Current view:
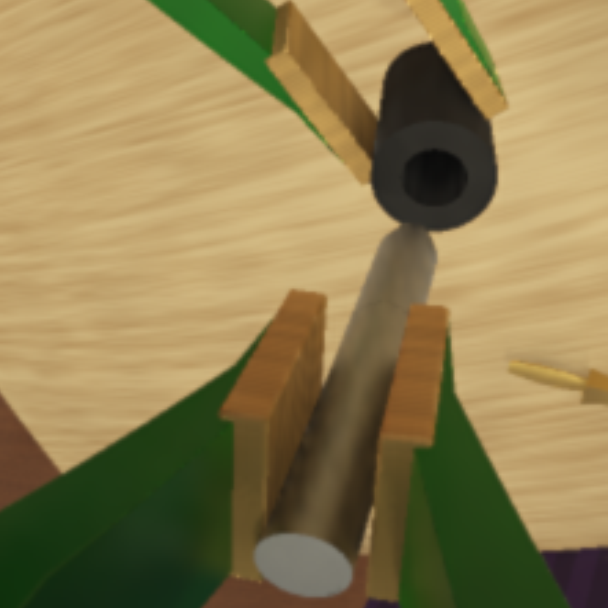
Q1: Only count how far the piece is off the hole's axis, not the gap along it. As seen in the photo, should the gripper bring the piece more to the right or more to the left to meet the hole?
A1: It should bring it more to the right.
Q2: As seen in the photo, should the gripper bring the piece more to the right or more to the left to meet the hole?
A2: It should bring it more to the right.
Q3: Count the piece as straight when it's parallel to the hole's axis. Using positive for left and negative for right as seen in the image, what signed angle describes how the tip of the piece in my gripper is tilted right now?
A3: -7°
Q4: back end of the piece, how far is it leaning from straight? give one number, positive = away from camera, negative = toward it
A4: -4°
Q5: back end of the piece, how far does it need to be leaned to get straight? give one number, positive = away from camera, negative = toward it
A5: +4°
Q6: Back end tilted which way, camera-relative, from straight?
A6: Toward the camera.
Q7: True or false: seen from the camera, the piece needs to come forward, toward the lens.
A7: True
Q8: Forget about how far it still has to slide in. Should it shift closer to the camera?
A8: Yes
